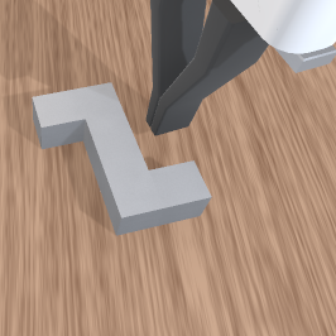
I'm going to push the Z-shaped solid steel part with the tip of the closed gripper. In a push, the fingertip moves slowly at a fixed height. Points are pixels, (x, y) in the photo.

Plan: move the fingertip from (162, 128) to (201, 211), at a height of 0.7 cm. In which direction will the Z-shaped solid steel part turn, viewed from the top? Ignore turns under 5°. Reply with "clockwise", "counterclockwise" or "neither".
clockwise
